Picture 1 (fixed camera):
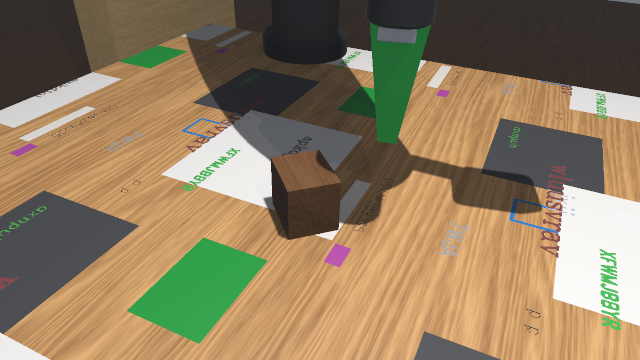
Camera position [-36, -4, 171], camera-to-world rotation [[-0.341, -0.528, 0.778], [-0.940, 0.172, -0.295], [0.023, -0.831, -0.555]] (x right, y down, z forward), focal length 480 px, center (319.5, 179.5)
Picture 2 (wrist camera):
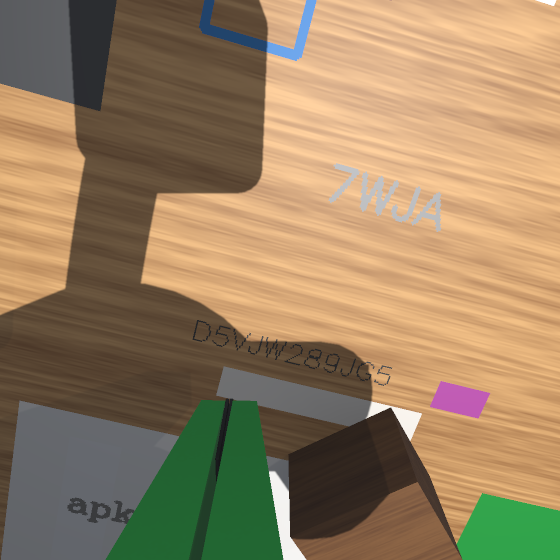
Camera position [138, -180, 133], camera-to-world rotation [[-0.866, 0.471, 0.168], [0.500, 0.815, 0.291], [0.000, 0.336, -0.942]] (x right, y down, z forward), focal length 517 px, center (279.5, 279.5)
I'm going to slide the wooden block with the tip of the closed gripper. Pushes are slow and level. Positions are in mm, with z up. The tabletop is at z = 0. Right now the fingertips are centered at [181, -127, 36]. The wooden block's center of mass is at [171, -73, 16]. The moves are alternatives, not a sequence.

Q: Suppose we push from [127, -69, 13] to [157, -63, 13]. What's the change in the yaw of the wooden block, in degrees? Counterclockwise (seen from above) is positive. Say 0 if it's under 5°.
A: -26

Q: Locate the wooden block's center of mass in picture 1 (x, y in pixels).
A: [304, 193]

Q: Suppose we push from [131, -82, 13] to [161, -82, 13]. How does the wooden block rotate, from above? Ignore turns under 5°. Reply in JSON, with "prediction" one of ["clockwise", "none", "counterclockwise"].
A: {"prediction": "counterclockwise"}

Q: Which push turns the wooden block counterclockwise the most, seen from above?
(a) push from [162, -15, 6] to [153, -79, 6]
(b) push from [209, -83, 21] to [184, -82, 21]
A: (a)

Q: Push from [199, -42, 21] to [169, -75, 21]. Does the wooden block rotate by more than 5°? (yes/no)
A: yes

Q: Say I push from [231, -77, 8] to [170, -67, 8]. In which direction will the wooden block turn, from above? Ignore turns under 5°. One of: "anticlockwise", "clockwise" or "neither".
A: anticlockwise

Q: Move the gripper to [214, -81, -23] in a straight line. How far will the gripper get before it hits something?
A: About 51 mm

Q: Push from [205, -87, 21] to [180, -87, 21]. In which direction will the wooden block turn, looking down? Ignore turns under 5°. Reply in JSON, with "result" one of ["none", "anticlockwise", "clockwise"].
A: {"result": "clockwise"}

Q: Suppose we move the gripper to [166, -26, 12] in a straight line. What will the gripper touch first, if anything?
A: The wooden block

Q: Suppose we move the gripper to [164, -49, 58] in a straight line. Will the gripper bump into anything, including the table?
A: No

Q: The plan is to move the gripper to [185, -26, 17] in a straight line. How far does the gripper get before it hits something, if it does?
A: About 33 mm

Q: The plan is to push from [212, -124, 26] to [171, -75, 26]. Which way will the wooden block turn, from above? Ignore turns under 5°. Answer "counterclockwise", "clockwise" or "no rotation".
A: counterclockwise
